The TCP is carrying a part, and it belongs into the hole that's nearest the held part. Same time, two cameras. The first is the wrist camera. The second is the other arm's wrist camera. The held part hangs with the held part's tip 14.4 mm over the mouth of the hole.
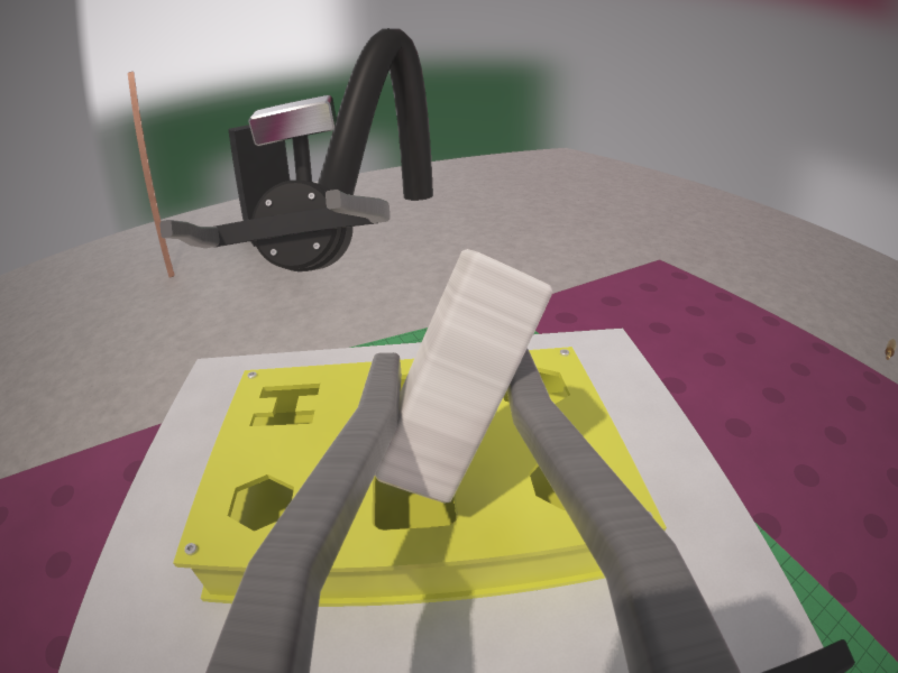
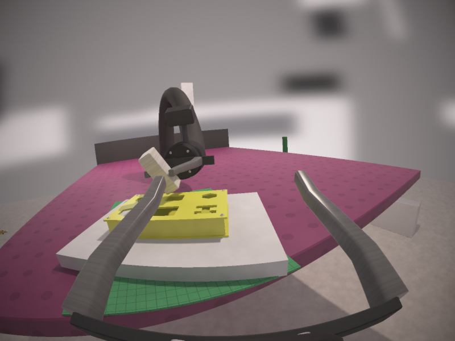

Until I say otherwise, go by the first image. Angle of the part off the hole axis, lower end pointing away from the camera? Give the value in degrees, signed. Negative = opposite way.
-18
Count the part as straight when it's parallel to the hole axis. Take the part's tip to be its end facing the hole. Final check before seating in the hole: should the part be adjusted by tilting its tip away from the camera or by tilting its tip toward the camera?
It should be adjusted by tilting its tip 18° away from the camera.
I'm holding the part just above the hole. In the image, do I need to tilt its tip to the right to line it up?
Yes
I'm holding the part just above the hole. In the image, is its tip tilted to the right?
No
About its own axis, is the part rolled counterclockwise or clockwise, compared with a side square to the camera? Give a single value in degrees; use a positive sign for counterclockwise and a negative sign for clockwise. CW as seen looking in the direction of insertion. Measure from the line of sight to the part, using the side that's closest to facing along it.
13
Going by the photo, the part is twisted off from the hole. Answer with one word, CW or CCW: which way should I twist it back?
CCW
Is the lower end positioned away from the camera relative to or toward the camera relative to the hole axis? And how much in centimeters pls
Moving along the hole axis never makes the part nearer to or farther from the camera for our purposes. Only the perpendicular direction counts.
Toward, 0.40 cm
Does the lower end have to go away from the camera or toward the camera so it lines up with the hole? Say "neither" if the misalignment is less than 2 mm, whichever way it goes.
Away
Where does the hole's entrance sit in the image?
(413, 495)
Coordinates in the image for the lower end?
(411, 474)
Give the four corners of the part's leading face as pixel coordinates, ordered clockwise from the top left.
(379, 448), (440, 469), (446, 503), (376, 480)
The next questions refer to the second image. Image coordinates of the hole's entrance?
(174, 197)
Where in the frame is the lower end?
(174, 187)
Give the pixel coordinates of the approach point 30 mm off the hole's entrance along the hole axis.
(172, 178)
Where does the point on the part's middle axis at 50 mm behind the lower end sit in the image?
(152, 162)
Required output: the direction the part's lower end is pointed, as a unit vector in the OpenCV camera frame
[0.51, 0.74, 0.44]
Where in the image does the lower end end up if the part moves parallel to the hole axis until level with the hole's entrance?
(175, 196)
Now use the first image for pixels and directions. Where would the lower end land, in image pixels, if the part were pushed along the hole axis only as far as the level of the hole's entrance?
(414, 505)
